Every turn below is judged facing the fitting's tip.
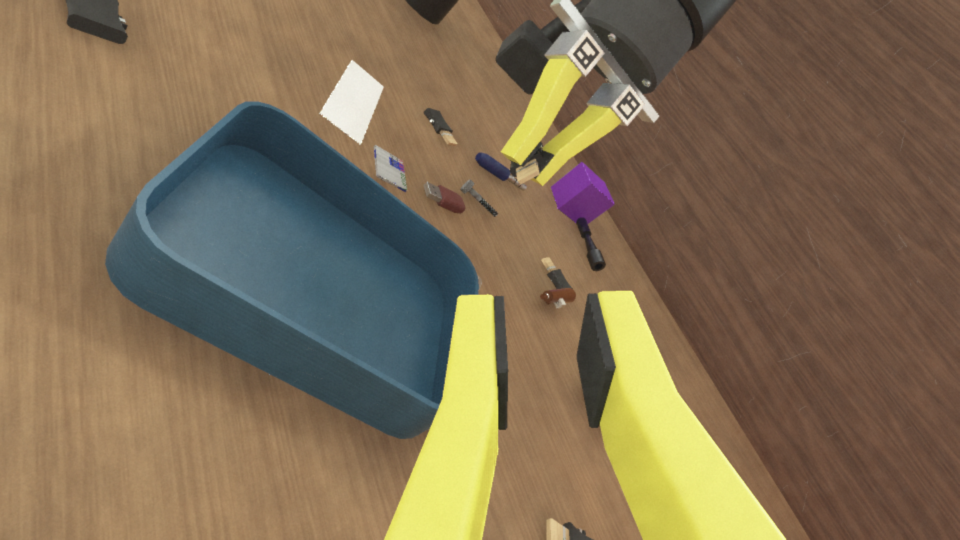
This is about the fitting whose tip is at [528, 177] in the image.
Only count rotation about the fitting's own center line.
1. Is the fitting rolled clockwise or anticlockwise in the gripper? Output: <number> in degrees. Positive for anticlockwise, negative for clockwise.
-12
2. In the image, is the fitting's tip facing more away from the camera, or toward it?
Toward
